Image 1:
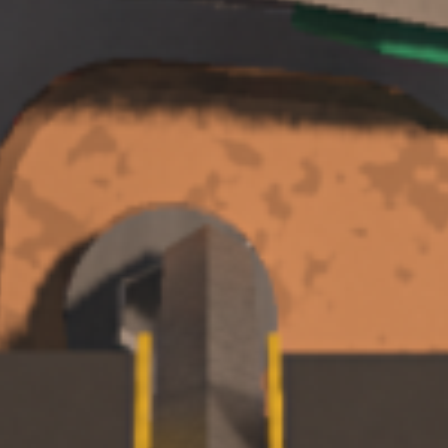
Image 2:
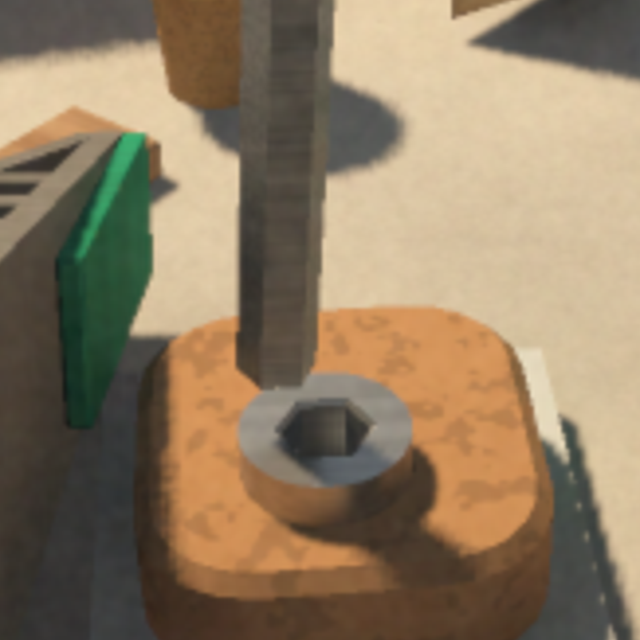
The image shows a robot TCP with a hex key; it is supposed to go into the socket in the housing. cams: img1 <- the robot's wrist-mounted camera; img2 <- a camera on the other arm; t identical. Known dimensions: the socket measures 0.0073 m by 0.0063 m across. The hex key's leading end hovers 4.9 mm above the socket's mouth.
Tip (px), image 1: (207, 273)
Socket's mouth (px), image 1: (171, 318)
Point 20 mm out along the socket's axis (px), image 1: (187, 369)
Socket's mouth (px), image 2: (325, 427)
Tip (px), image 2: (276, 368)
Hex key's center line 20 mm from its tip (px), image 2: (283, 164)
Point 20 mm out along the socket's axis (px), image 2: (318, 222)
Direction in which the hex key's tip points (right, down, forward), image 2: [-0.07, 0.79, 0.61]
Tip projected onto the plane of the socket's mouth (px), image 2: (278, 415)
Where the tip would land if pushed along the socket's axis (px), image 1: (203, 263)

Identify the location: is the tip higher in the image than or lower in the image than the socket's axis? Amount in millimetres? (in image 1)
3.5 mm higher

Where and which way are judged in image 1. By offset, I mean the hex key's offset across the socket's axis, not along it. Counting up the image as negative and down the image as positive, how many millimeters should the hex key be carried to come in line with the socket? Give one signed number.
+3.5 mm

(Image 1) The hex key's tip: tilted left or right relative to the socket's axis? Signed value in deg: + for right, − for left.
+3.4

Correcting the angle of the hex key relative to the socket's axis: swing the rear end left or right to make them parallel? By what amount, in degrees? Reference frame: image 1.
3.4 degrees right

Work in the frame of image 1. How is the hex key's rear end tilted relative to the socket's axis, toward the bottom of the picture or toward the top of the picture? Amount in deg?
3.4 degrees down

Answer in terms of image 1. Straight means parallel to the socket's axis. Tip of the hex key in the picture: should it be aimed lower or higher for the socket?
lower

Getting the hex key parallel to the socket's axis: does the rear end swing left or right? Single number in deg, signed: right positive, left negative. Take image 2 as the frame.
-3.7

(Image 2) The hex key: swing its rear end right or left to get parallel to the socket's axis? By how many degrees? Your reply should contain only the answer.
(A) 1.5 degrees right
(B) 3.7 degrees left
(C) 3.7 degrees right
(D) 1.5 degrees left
B
